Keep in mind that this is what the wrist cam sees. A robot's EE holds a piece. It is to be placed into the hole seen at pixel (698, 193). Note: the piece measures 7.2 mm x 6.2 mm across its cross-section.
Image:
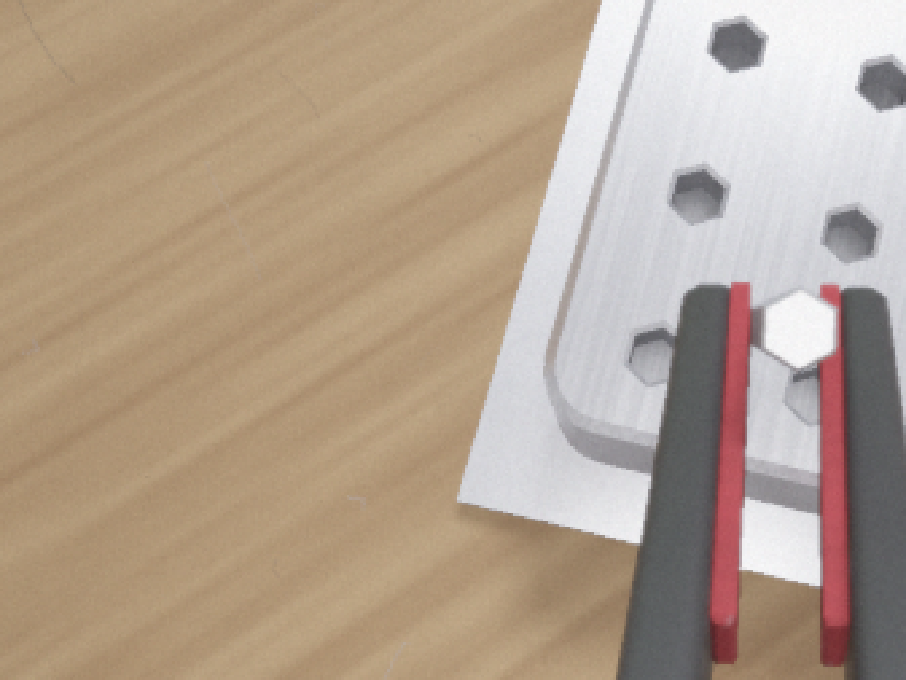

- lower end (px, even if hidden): (770, 326)
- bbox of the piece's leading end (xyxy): [747, 302, 792, 350]
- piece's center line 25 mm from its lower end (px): (781, 327)
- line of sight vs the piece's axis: 2.7 degrees
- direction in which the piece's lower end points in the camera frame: [-0.07, 0.00, 1.00]
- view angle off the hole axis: 19.0 degrees
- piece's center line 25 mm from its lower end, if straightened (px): (794, 271)
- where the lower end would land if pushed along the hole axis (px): (754, 362)
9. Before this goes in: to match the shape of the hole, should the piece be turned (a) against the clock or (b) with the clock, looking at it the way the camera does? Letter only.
b
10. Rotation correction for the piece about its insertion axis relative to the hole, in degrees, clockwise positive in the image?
+11.9
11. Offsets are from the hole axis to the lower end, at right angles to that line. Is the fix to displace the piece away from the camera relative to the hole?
Yes
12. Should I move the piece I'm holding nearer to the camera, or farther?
I should move it farther.
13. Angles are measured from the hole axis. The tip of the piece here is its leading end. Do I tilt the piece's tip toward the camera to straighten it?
Yes.
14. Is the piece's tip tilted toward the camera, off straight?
No.
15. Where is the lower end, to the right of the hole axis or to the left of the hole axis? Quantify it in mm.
13.3 mm right
